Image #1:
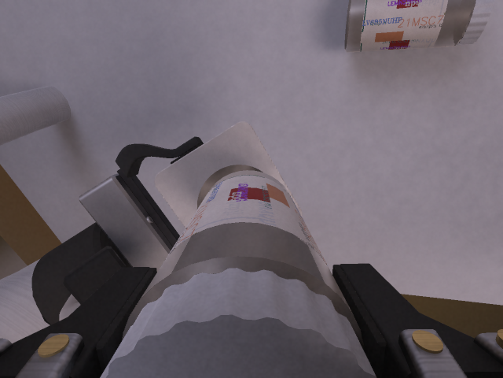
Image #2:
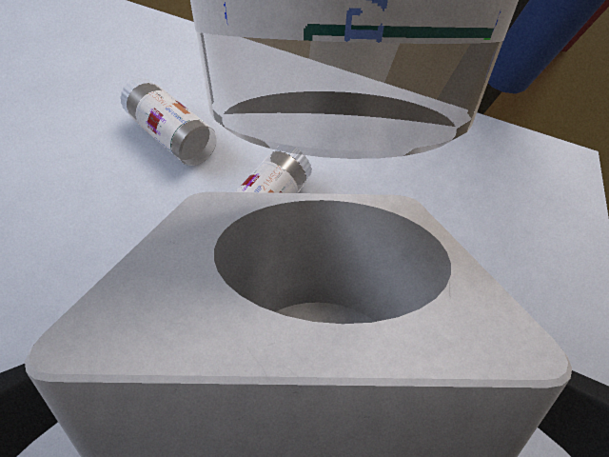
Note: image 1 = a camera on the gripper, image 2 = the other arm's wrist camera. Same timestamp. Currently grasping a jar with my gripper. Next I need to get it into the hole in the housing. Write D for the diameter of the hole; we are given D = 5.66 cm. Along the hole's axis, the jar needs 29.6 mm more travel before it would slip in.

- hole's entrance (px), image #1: (239, 206)
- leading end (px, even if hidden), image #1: (248, 214)
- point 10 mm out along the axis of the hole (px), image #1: (240, 209)
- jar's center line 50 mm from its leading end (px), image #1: (246, 259)
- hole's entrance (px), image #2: (329, 240)
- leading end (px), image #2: (336, 114)
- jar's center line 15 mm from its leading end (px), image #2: (343, 29)
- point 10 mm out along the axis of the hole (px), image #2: (331, 203)
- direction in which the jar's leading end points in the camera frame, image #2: [-0.02, 0.80, 0.60]
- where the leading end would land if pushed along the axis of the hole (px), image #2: (328, 234)
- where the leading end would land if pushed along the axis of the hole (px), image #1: (242, 204)

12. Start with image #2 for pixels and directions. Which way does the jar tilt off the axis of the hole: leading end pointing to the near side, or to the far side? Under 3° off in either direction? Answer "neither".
far side

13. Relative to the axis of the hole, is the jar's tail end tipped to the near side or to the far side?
near side

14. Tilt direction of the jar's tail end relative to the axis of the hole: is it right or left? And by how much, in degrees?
right, 1°

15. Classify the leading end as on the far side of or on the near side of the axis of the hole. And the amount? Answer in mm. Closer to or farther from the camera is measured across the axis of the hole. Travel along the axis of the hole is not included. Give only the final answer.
far side, 2.9 mm

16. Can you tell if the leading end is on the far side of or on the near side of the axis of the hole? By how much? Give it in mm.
far side, 2.9 mm
